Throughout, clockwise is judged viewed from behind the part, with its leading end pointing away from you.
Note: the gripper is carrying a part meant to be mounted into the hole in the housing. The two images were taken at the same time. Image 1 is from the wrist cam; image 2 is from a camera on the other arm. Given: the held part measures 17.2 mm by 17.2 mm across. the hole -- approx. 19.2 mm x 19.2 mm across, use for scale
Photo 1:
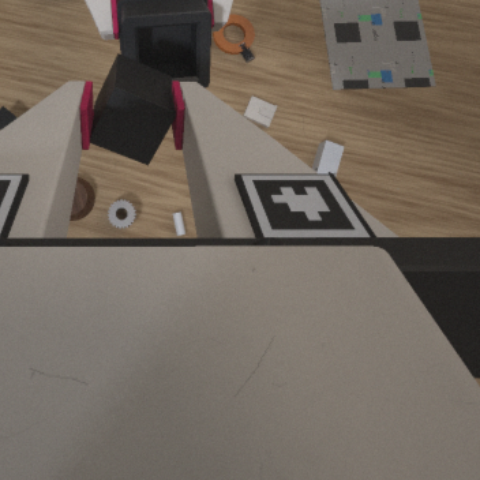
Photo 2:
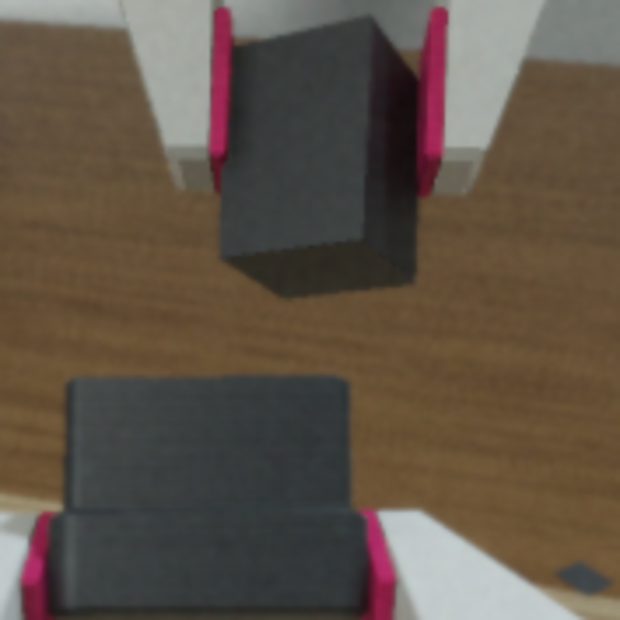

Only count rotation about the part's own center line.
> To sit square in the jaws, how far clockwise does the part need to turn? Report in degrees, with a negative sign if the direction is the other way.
-25
